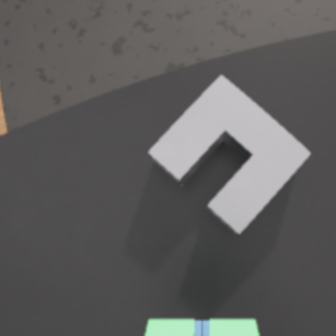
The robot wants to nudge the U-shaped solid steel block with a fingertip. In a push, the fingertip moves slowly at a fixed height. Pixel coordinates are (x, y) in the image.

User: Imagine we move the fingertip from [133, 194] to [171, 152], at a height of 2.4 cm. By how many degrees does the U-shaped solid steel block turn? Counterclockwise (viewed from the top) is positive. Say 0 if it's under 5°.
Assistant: -19
